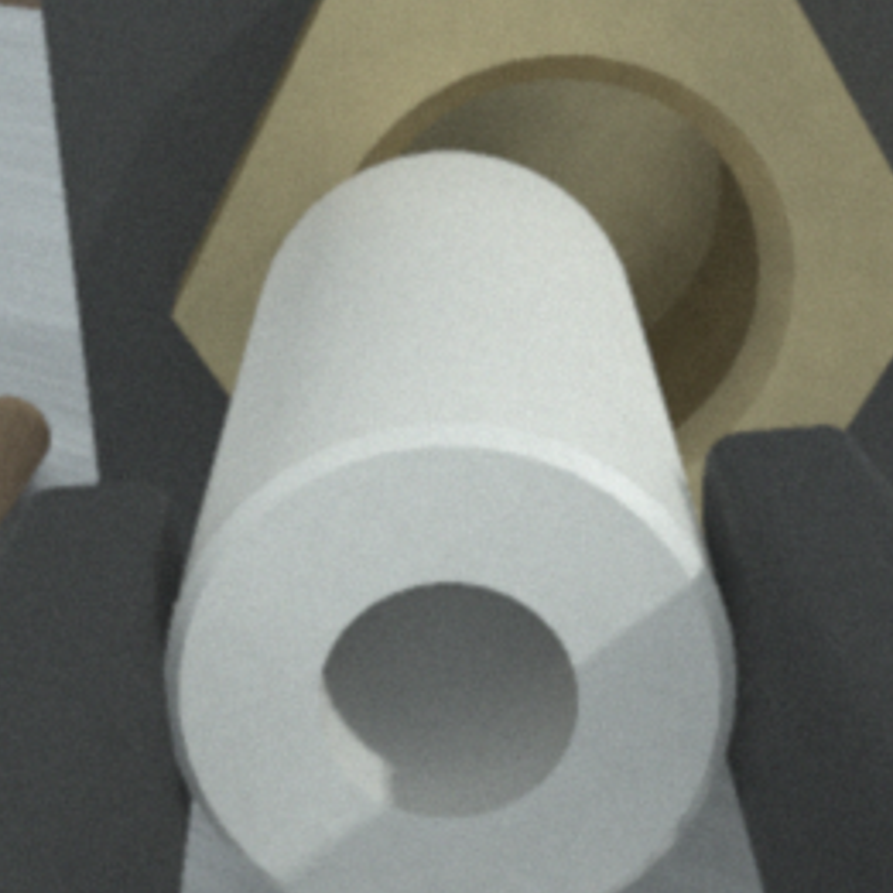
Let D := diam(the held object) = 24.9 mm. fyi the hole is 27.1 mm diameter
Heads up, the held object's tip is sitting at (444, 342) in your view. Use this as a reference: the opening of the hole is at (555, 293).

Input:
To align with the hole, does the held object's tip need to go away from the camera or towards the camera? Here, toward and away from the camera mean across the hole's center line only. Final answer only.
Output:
towards
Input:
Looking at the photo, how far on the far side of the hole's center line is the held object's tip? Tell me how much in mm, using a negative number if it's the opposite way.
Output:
1.8
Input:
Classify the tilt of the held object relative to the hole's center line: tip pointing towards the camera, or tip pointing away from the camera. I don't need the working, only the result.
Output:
away
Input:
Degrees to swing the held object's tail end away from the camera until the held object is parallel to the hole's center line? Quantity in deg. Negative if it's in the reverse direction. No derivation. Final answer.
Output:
4
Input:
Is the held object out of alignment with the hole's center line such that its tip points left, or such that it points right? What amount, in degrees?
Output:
1° right
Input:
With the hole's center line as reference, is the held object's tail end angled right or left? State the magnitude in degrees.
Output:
1° left
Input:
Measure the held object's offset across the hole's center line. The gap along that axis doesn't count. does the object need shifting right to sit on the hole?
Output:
yes
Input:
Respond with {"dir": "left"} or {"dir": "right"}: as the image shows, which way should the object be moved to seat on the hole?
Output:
{"dir": "right"}
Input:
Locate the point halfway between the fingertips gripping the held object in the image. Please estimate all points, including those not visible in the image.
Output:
(443, 593)
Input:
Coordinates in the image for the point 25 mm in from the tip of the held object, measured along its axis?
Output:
(445, 466)
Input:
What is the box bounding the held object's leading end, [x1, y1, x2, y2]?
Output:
[256, 152, 633, 519]
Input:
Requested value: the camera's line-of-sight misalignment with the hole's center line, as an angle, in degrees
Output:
19
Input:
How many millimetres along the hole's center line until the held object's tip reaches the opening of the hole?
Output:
1.0 mm
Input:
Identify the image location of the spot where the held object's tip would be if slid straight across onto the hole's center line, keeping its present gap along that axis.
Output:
(556, 299)
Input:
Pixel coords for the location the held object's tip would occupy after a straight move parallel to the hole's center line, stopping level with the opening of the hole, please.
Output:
(444, 337)
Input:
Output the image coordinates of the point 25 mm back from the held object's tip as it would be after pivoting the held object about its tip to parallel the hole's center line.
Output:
(454, 494)
